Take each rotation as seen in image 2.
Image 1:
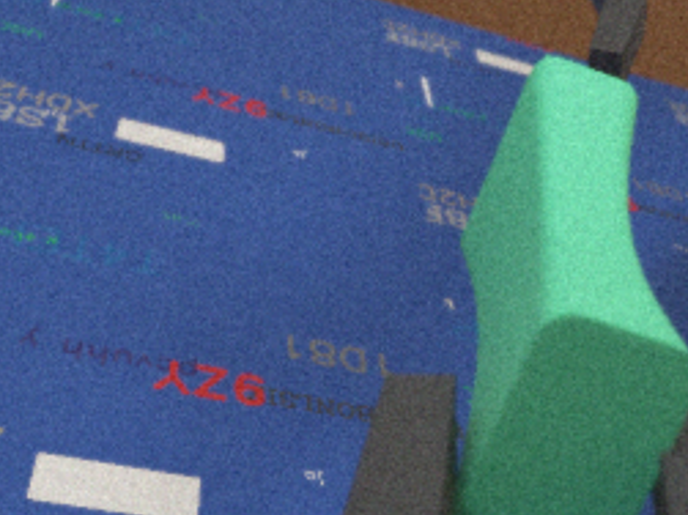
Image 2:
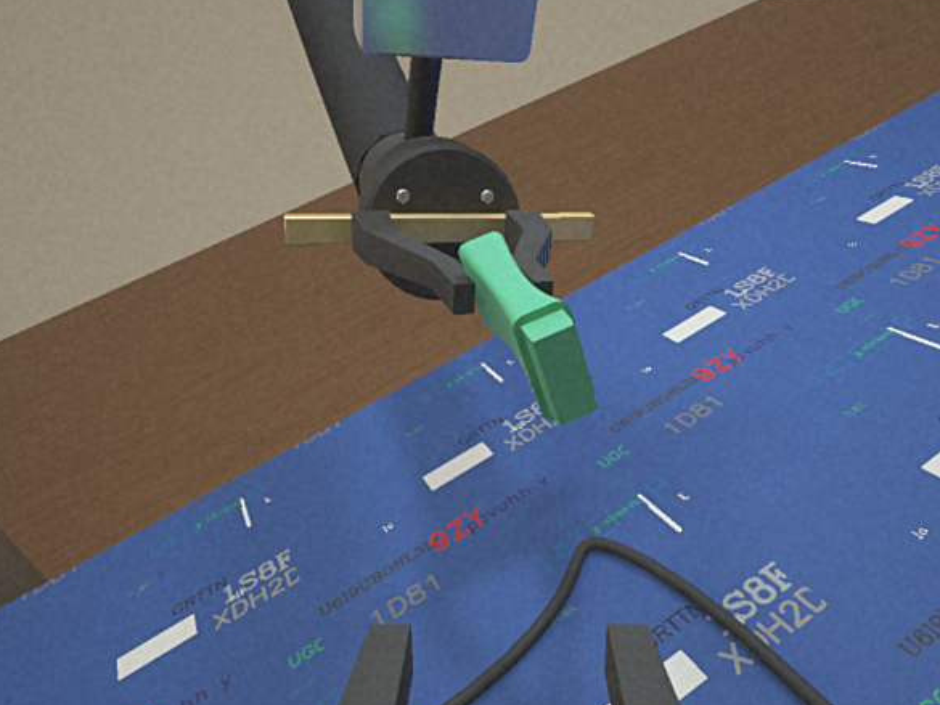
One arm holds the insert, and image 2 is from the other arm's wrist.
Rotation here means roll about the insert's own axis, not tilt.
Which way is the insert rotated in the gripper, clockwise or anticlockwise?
Anticlockwise
